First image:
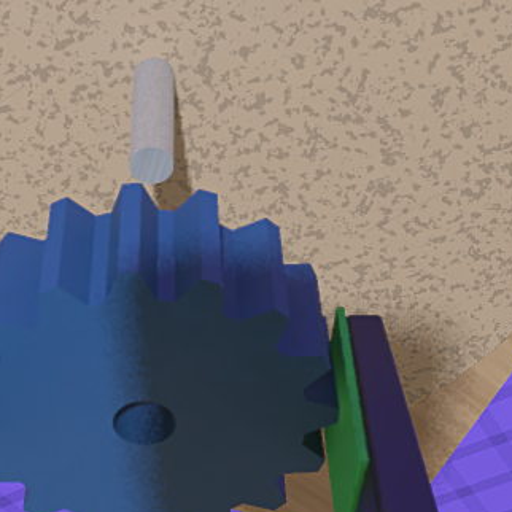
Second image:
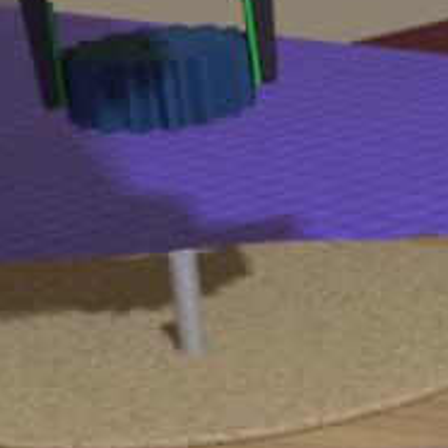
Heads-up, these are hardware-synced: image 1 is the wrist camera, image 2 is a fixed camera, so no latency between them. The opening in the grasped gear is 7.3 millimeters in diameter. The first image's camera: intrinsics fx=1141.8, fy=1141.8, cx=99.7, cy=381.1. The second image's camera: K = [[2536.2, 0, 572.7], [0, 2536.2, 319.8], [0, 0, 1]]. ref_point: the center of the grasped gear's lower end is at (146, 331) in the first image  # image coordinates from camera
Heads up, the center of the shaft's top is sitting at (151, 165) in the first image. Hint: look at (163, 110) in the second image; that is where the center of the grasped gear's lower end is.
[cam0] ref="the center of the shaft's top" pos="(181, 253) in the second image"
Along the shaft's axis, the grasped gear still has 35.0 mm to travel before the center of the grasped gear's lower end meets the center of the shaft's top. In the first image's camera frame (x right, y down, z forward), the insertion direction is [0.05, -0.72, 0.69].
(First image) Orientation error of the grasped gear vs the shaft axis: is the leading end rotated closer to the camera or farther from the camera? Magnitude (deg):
2° farther

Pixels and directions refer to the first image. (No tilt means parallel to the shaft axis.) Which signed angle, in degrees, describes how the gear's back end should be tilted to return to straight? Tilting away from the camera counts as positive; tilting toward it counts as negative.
+2°

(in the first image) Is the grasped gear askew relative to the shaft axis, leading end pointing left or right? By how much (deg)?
0°

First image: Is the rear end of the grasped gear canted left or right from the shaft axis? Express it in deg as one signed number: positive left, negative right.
0

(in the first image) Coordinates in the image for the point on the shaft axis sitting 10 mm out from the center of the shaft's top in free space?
(150, 207)

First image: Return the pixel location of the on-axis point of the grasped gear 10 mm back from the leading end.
(145, 386)

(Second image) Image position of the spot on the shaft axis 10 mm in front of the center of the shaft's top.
(176, 213)

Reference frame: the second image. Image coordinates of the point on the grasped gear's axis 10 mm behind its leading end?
(157, 69)

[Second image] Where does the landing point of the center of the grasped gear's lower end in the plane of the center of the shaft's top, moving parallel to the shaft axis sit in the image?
(181, 253)

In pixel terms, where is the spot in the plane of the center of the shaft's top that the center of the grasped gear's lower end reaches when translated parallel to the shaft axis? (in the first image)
(151, 167)

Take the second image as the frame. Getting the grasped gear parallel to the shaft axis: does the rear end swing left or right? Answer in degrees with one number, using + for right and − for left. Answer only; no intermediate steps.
0
